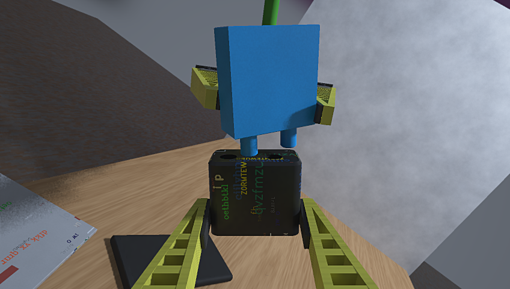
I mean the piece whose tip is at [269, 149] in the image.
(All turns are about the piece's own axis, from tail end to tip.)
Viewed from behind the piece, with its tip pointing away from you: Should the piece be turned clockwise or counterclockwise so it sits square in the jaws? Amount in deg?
27° clockwise
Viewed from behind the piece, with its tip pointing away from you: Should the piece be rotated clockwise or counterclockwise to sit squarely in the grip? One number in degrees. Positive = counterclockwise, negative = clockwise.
-27
